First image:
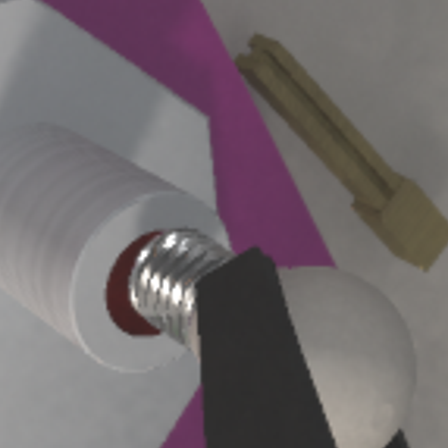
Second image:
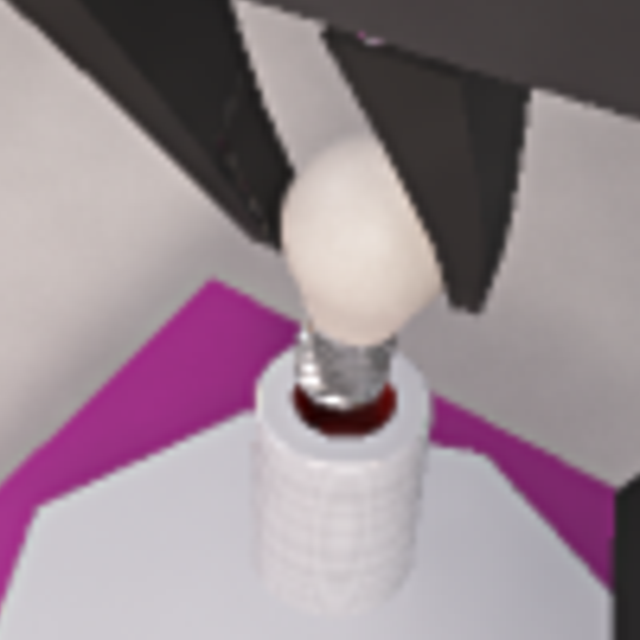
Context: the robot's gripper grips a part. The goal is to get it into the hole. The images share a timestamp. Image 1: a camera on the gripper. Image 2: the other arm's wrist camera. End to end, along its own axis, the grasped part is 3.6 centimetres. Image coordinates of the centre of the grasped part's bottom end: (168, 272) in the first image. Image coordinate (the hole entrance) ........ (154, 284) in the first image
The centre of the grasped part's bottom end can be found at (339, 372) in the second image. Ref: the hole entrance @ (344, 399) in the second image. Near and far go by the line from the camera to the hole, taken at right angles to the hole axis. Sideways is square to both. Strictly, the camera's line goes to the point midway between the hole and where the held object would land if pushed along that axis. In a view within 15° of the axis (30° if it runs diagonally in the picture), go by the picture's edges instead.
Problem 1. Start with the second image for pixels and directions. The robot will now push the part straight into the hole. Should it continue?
Not yet. Tilt the part's rear end 6° left and 2° away from the camera, pivoting on its leading end. Shift the part 0.9 mm right and 2.1 mm towards the camera. Then guide it straight in.
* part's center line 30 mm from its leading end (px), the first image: (342, 390)
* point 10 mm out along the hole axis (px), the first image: (201, 314)
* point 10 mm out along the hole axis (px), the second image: (348, 343)
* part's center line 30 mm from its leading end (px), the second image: (381, 198)
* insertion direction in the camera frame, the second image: [-0.05, 0.56, 0.83]
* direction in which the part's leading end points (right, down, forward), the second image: [-0.15, 0.52, 0.84]
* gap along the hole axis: 2.5 mm
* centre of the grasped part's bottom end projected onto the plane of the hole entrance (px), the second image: (338, 386)
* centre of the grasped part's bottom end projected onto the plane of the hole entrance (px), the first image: (156, 265)
